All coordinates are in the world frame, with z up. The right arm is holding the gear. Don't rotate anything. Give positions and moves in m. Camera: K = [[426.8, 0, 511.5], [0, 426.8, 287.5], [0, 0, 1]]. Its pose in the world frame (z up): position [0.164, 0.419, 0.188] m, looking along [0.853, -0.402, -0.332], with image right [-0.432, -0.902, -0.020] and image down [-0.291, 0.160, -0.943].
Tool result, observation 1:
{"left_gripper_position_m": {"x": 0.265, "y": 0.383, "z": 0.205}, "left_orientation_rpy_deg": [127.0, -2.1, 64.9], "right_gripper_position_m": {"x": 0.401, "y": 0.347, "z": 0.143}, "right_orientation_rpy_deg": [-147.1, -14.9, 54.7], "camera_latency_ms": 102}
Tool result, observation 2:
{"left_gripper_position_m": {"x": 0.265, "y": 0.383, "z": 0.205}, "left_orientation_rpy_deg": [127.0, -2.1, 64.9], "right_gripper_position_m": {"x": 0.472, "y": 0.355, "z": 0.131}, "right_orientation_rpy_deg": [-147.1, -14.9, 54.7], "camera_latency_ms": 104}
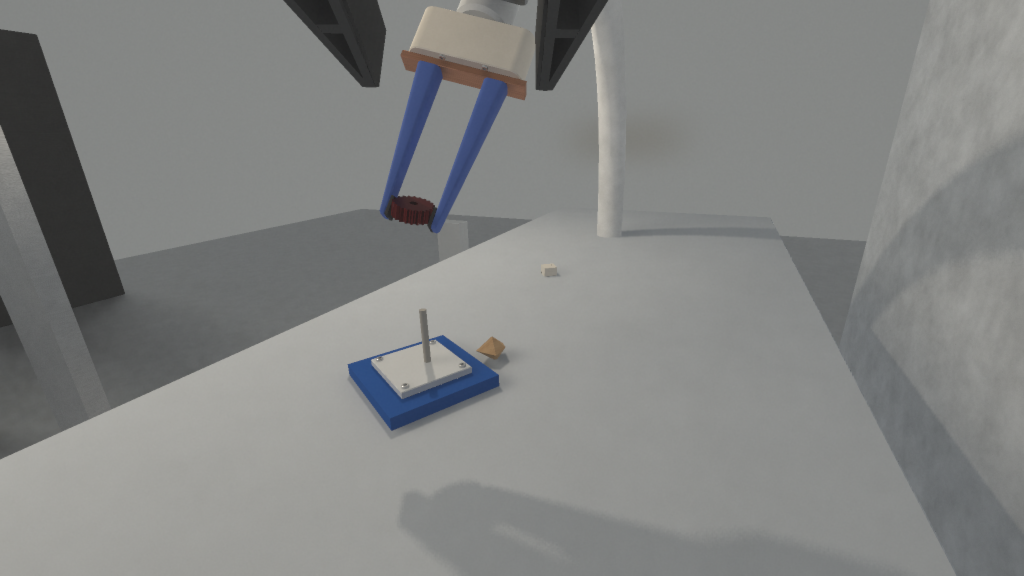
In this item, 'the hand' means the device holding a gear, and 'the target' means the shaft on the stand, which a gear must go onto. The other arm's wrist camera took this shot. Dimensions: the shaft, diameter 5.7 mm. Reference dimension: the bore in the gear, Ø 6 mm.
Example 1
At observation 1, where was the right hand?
{"x": 0.401, "y": 0.347, "z": 0.143}

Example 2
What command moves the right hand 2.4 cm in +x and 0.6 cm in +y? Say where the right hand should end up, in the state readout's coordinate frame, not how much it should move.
{"x": 0.496, "y": 0.361, "z": 0.131}
